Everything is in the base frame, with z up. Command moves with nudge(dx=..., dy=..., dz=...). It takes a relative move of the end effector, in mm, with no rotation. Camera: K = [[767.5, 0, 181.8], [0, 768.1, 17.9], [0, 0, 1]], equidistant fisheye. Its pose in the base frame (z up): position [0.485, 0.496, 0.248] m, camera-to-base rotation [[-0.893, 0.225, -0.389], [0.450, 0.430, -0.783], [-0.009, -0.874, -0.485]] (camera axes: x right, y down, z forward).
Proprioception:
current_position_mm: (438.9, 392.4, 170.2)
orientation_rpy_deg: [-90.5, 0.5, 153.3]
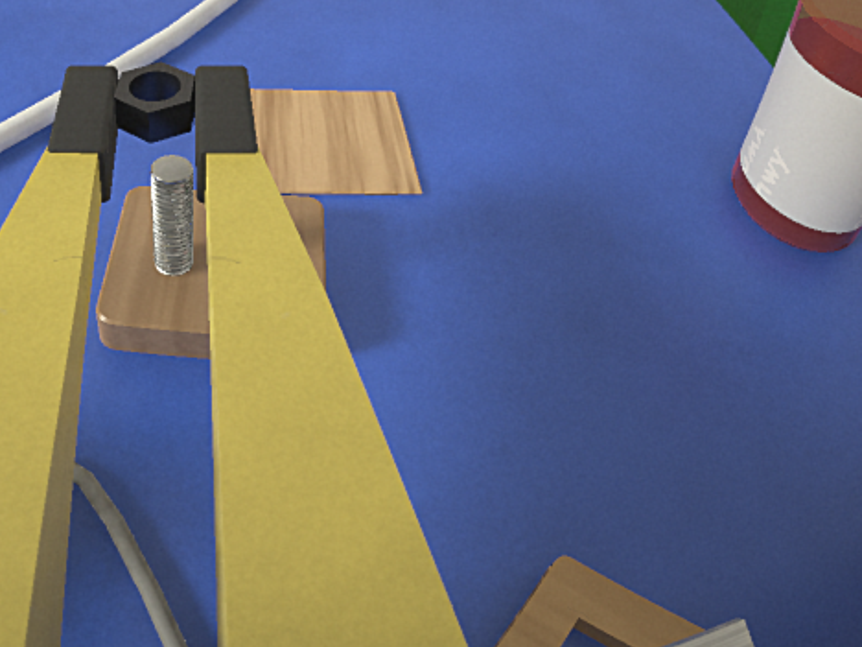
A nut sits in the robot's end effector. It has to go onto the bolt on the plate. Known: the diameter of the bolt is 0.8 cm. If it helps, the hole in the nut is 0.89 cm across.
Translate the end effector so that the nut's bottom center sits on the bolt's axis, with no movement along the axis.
nudge(dx=-1.7, dy=1.9, dz=0.0)
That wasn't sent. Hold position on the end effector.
nudge(dx=0.0, dy=0.0, dz=0.0)
